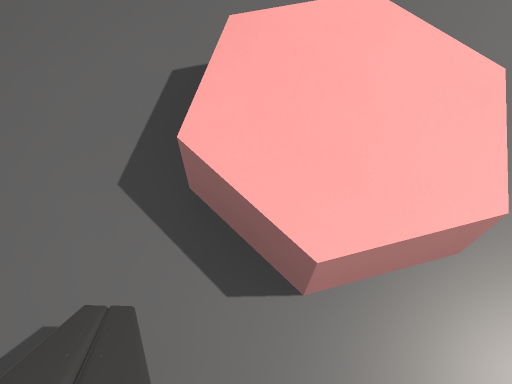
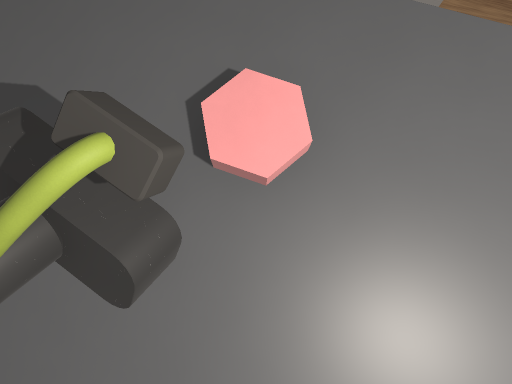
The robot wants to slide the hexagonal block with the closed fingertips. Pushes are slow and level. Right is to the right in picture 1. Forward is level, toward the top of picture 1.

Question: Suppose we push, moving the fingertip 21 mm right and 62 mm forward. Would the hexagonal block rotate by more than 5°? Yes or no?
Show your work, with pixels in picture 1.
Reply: The push goes from (114, 330) to (220, 108).
In picture 1, it goes mostly up.
The center of mass is at (341, 130).
The push's line passes left of the center of mass.
Pushing up, left of the center of mass, turns it clockwise.
Answer: Yes

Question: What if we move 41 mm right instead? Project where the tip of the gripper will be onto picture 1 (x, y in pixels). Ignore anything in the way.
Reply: (302, 330)
